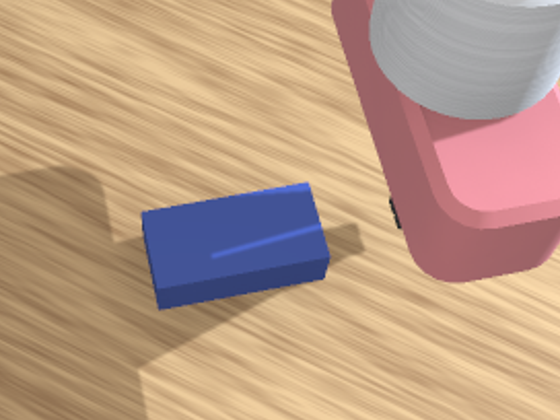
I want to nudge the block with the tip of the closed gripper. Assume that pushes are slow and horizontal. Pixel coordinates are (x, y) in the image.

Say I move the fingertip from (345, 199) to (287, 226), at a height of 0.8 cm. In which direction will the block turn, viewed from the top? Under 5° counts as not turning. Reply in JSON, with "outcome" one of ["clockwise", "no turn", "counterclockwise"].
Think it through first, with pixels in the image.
In the image, it goes mostly left.
The center of mass is at (233, 245). Projected to the push's height, it's at (233, 250).
The push's line passes through the center of mass.
Pushing left, through the center of mass, slides it with almost no turn.
Answer: {"outcome": "no turn"}
